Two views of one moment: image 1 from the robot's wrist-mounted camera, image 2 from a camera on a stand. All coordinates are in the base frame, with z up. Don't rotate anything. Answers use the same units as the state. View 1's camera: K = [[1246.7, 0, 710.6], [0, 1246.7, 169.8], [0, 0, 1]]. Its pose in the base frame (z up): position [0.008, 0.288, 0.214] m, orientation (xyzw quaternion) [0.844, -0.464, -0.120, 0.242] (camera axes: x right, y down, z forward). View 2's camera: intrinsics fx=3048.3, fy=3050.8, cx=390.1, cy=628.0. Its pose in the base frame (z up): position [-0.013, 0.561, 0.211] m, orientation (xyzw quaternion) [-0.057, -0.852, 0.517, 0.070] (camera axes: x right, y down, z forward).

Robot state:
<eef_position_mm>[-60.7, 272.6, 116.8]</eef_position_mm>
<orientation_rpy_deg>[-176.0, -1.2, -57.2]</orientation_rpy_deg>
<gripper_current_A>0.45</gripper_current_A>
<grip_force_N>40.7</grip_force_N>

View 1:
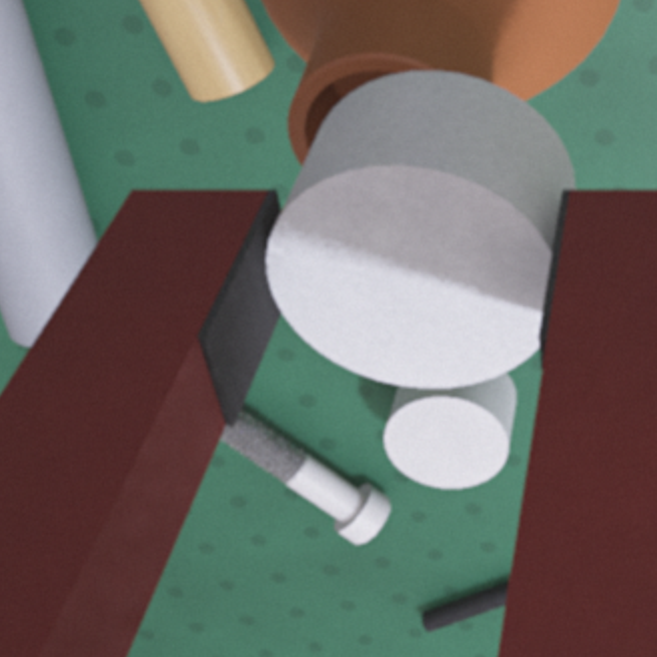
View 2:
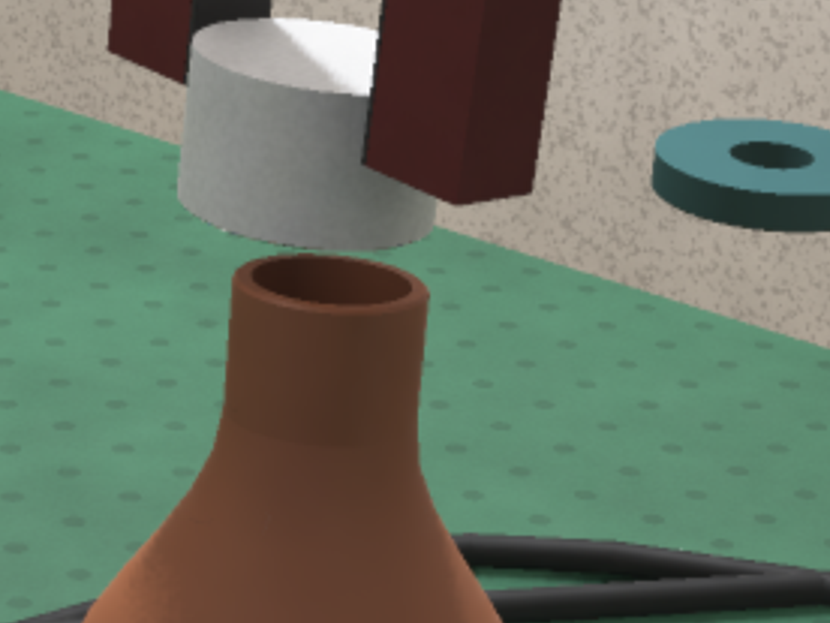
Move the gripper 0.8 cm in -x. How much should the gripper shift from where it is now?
[-8.0, 0.0, 0.0]
